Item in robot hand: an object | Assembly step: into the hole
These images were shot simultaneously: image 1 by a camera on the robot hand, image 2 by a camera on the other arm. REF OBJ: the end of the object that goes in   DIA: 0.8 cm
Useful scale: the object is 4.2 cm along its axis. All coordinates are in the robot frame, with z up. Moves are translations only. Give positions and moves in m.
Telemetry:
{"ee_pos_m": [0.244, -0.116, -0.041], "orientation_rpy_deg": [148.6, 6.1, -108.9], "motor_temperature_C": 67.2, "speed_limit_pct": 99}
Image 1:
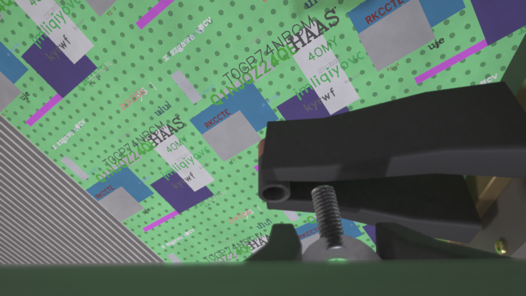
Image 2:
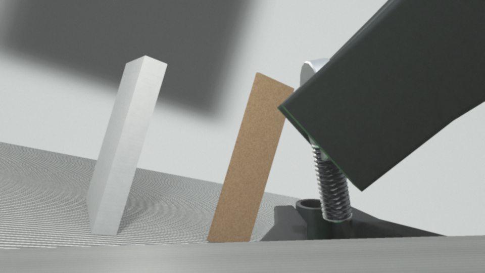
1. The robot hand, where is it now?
[0.244, -0.116, -0.041]
